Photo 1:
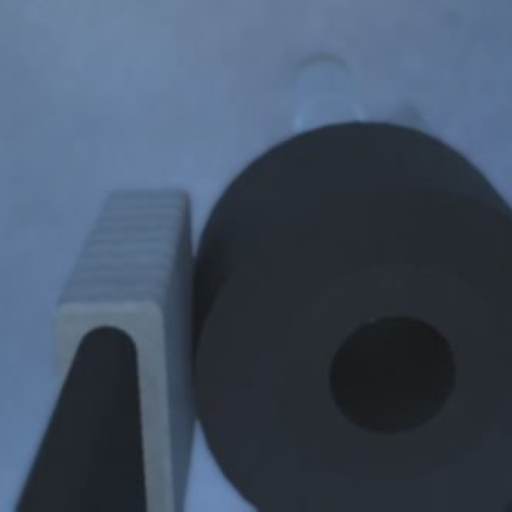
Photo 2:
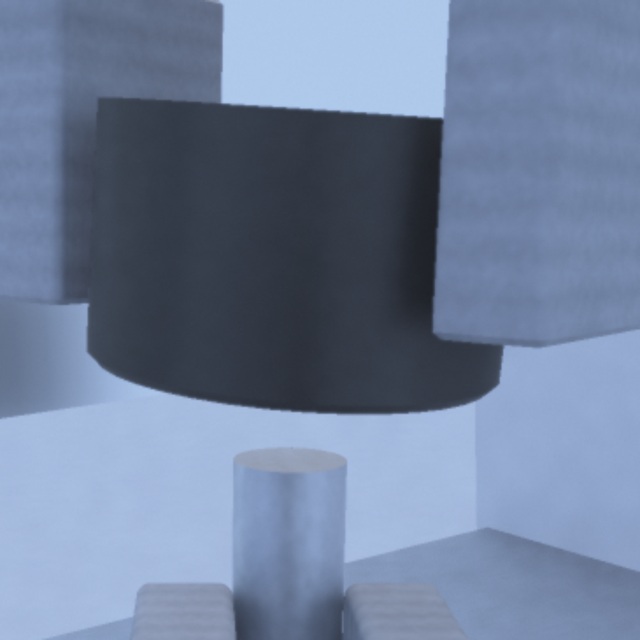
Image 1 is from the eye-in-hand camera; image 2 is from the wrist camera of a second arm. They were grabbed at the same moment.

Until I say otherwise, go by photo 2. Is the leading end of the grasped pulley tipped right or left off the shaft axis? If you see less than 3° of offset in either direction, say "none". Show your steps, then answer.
Leading end at [290, 367]
10 mm back along its center line: [300, 242]
If it were straight, that would be at [292, 241]
The difference has a component of 8.5 px right
At about 12.77 px/mm, that's 8.5 / 12.77 = 0.7 mm
Its tail end leans asin(0.7 / 10) = 4° that way, so its leading end points left
Final answer: Left
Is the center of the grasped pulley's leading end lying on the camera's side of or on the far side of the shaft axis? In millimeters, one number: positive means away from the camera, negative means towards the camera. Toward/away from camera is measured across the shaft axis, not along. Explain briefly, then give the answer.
Photo 2: leading end at [290, 367], shaft at [290, 459]
Photo 1: leading end at [355, 275], shaft at [350, 244]
Let g be the gap along the axis, d the offset away from photo 2's camera, and s the offset to the right in photo 2
s ≈ -0.1 mm
In photo 2 it looks 7.4 mm out along the axis: 0.98 g + 0.22 d = 7.4
In photo 1 it looks 3.1 mm out along the axis: 0.39 g - 0.83 d - 0.4 s = 3.1
Solving: g = 7.6 mm, d = -0.1 mm
Final answer: -0.1
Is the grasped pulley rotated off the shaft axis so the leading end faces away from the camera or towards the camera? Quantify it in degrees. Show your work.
If it were straight, the grasped pulley would be seen about 82° from end-on
It's seen about 79° from end-on
Its tail end leans 82 - 79 = 3° towards the camera, so its leading end points away from the camera
Final answer: Away, 3°
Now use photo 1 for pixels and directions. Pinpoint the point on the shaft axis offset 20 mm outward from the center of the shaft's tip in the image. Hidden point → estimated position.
[365, 331]
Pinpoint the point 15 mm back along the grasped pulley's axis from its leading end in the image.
[382, 346]
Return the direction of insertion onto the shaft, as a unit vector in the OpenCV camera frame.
[-0.02, -0.22, 0.98]
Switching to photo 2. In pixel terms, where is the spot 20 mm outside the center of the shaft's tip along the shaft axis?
[294, 211]
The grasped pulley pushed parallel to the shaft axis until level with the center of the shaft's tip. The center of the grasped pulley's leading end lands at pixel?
[288, 459]
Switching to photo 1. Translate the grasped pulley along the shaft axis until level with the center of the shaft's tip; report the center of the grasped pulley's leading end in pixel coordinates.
[350, 246]
